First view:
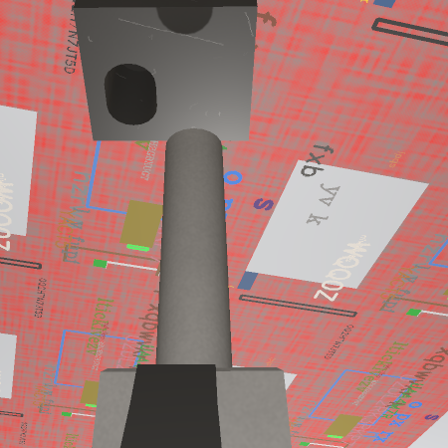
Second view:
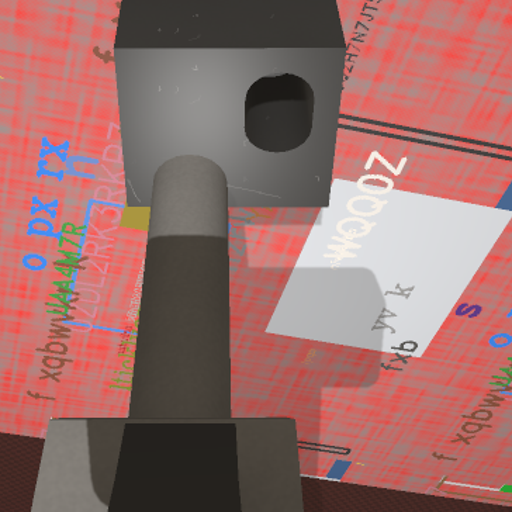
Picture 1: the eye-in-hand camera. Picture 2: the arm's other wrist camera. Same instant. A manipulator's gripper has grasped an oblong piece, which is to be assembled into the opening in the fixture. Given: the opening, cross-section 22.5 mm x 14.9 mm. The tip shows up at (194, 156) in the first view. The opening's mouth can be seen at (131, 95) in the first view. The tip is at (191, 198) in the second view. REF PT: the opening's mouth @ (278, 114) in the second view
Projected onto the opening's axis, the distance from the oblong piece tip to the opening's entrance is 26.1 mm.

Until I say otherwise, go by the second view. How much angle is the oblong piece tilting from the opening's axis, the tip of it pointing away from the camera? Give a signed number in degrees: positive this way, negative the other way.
+6
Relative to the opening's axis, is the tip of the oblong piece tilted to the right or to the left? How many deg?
0 degrees
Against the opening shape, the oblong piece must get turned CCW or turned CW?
CW
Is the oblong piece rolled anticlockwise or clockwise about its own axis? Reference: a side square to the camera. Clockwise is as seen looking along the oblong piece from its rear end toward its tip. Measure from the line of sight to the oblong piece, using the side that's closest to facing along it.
Anticlockwise
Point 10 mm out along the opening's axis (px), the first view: (127, 117)
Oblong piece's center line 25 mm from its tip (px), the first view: (194, 239)
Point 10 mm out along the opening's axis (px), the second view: (281, 144)
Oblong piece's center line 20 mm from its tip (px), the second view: (187, 271)
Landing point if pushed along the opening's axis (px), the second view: (193, 113)
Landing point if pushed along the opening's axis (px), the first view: (194, 95)
